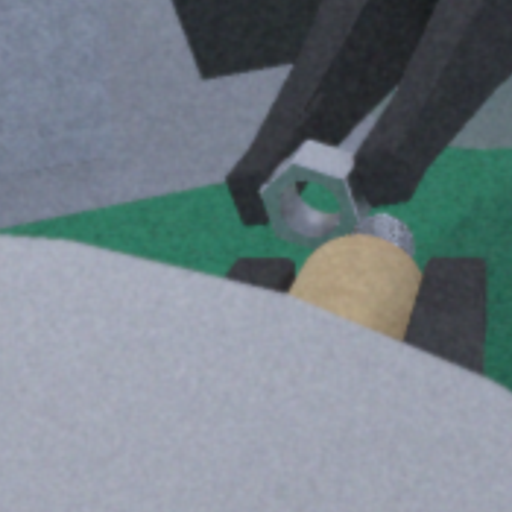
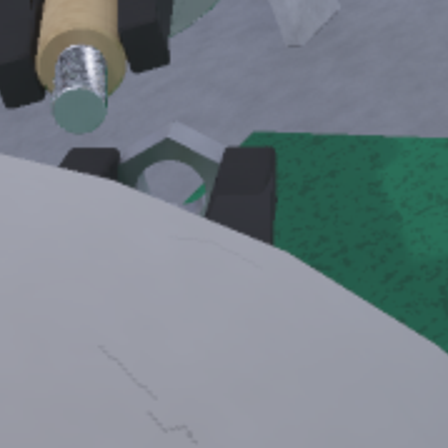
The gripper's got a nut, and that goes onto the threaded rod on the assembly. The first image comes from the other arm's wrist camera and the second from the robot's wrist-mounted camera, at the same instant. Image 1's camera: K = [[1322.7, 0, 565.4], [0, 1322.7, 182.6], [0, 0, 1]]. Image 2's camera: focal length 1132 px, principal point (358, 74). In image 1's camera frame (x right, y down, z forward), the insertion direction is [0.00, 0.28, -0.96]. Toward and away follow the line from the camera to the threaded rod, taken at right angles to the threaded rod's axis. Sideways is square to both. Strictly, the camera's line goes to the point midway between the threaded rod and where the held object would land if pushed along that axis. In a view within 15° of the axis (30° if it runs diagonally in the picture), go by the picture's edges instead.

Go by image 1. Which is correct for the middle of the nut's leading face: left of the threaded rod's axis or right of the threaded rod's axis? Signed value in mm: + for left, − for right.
10.2
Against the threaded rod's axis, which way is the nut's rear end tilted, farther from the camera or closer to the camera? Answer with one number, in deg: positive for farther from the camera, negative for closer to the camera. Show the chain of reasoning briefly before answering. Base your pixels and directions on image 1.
Leading end at (309, 209)
10 mm back along its center line: (331, 176)
If it were straight, that would be at (322, 188)
The difference has a component of 15.3 px closer to the camera
At about 6.62 px/mm, that's 15.3 / 6.62 = 2.3 mm
Its rear end leans asin(2.3 / 10) = 13° that way, so its leading end points farther from the camera
=> -13
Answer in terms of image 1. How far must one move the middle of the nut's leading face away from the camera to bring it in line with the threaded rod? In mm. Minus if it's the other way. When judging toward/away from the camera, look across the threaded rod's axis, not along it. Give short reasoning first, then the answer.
Image 1: leading end at (309, 209), threaded rod at (382, 245)
Image 2: leading end at (178, 173), threaded rod at (79, 110)
Let g be the gap along the axis, d the offset away from image 1's camera, and s the offset to the right in image 1
s ≈ -10.2 mm
In image 1 it looks 0.9 mm out along the axis: 0.35 g - 0.93 d - 0.08 s = 0.9
In image 2 it looks 7.5 mm out along the axis: 0.44 g + 0.59 d + 0.68 s = 7.5
Solving: g = 21.9 mm, d = 8.1 mm
=> -8.1
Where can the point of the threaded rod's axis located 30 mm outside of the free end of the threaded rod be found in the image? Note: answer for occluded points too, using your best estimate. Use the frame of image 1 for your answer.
(410, 175)
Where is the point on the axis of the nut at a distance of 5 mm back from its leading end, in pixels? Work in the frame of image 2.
(172, 187)
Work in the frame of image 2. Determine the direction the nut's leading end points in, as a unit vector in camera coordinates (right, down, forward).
[-0.01, -0.28, 0.96]
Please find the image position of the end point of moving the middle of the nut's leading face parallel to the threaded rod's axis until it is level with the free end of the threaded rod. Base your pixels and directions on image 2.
(170, 100)
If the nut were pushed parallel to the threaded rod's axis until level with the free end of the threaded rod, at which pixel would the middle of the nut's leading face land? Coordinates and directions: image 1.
(275, 264)
